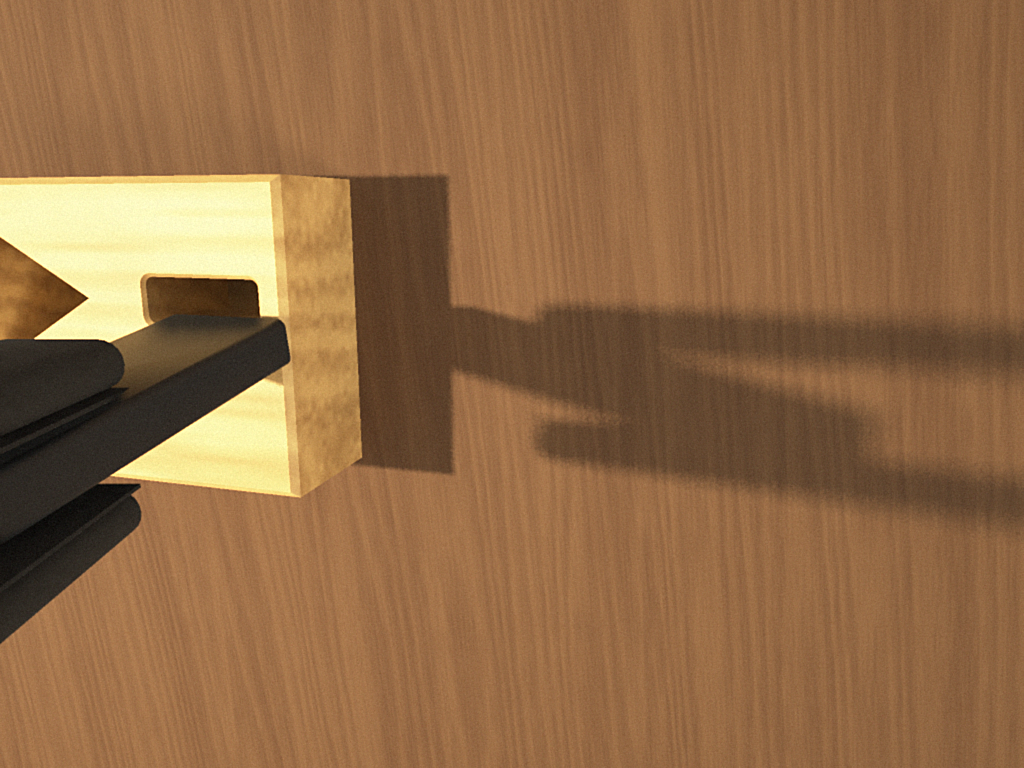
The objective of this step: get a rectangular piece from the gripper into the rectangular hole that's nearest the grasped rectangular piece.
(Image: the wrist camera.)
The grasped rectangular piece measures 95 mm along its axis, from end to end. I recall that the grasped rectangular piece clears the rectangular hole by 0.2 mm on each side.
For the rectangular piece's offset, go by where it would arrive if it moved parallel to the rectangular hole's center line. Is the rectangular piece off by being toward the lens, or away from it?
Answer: Toward the lens, 8 mm.

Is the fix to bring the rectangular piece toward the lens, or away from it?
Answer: Away from the lens, 8 mm.

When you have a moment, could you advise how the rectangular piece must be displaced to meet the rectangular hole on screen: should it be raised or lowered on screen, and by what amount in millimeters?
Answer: Raised, 9 mm

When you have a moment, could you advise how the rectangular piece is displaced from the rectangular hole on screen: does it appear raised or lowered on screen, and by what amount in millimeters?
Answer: Lowered, 9 mm

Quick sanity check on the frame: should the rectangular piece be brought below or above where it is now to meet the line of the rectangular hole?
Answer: Above

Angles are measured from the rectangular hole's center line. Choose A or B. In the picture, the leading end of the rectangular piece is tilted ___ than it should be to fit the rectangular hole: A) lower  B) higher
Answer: B

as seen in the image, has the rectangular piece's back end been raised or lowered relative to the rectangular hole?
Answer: it's been lowered.

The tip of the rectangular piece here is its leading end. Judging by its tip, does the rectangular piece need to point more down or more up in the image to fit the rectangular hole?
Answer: down

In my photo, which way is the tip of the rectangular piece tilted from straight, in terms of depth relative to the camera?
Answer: Toward the camera

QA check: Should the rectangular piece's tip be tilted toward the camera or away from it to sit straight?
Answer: The tip should be tilted 3° away from the camera.

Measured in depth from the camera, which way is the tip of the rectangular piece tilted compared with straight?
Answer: Toward the camera
